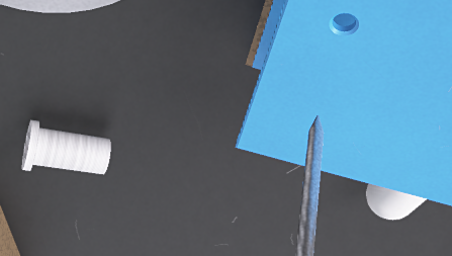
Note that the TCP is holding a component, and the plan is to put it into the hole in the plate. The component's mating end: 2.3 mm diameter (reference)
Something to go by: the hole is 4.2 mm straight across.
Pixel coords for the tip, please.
(317, 116)
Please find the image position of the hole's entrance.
(343, 24)
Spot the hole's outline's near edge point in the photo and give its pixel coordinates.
(344, 15)
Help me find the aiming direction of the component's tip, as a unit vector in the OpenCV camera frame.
[0.21, -0.70, 0.69]
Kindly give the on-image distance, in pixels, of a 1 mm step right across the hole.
5.8
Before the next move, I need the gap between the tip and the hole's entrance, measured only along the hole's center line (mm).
21.4 mm
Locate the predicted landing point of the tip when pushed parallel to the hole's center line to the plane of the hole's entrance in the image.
(326, 29)
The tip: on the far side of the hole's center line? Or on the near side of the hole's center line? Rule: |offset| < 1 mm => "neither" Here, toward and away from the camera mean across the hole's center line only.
far side
